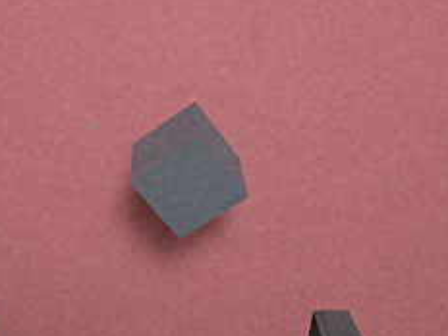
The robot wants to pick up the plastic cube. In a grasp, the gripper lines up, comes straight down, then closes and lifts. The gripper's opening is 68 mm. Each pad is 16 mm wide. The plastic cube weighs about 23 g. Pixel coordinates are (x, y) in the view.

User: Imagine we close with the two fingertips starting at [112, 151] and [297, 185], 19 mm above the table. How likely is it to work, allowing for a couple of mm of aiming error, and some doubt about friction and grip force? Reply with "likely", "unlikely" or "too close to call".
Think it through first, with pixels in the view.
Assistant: Way in: clear.
The fingers overlap it by 10 mm from their tips.
Width at the pads: 40 mm
Once gripped, the pads press on it head-on.
Weight: about 23 g
Center of mass: [187, 169], 3 mm horizontally from the middle of where it's gripped
The pads can hold that.
Answer: likely
